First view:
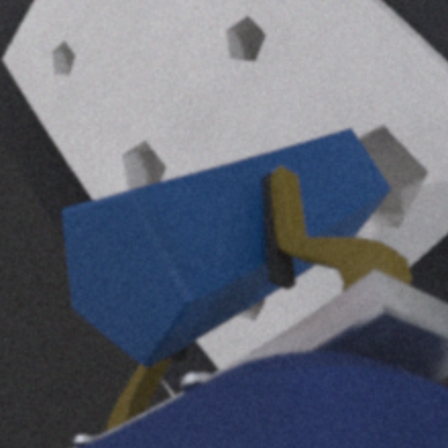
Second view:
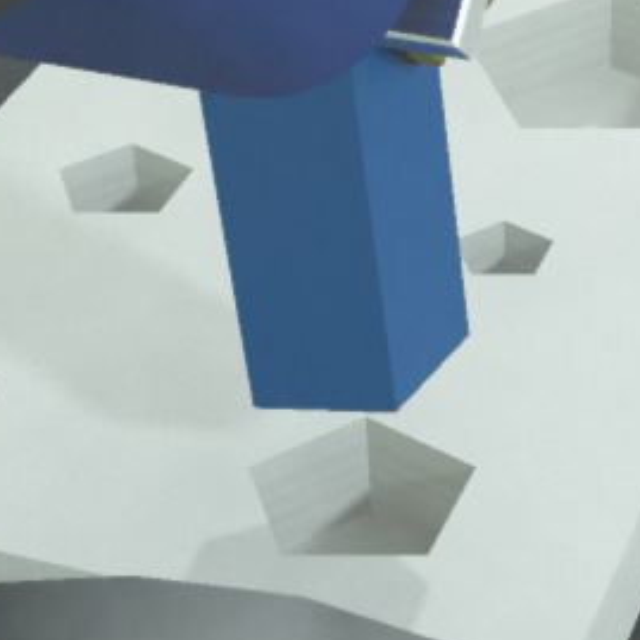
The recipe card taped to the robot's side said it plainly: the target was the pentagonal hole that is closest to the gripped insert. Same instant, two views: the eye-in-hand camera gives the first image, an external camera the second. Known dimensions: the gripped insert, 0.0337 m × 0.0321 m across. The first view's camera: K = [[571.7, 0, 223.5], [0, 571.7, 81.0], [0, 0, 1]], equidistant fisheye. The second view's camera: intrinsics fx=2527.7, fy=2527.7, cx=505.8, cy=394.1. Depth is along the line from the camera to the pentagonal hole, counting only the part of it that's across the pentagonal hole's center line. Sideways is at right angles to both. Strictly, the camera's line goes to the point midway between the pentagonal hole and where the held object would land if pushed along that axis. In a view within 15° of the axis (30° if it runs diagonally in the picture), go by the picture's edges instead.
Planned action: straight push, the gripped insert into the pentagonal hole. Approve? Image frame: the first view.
No. Swing the gripped insert's tail end 6° toward the viewer, pivoting on its tip. Roll it 10° anticlockwise, as seen from its tail end. Shift the gripped insert 4 mm toward the bottom of the picture and 4 mm toward the viewer. Then guide it straight in.
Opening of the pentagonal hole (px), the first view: (374, 179)
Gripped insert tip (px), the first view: (336, 183)
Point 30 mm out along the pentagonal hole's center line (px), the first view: (341, 196)
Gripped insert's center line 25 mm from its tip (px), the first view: (293, 203)
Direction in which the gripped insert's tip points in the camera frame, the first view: [0.60, -0.05, 0.79]
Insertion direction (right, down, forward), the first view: [0.54, 0.00, 0.84]
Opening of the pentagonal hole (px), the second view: (359, 490)
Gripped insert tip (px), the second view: (349, 357)
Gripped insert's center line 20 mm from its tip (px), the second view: (331, 238)
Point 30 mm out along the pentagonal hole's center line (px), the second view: (351, 325)
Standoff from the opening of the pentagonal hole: 20 mm
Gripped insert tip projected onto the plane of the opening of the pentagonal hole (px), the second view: (354, 466)
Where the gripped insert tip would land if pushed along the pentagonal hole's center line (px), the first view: (358, 173)
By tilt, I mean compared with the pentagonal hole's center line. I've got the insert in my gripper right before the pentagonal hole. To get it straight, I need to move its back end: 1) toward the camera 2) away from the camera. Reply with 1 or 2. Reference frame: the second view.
1
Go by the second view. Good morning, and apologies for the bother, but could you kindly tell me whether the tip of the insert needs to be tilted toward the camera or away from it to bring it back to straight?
Away
